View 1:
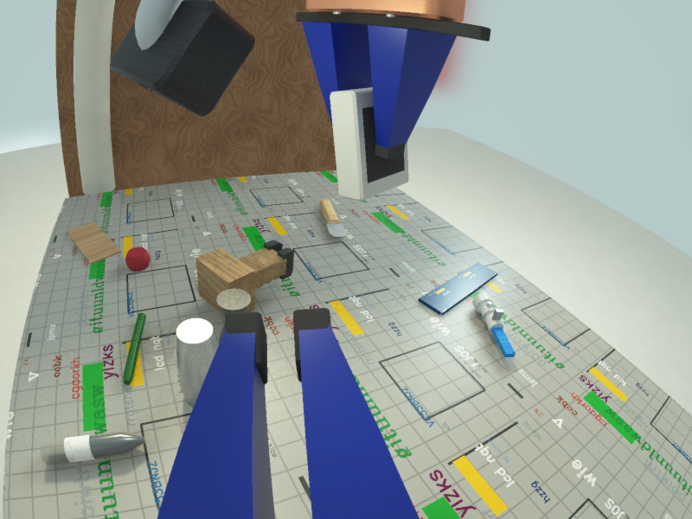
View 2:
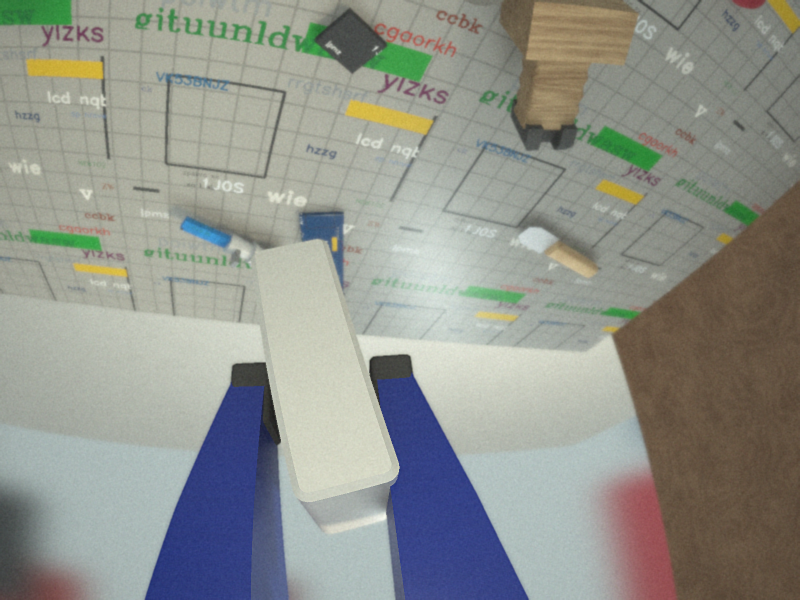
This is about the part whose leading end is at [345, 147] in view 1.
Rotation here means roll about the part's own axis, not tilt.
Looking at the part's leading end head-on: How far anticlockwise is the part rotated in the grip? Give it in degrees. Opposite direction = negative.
12
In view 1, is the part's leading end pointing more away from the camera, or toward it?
Toward
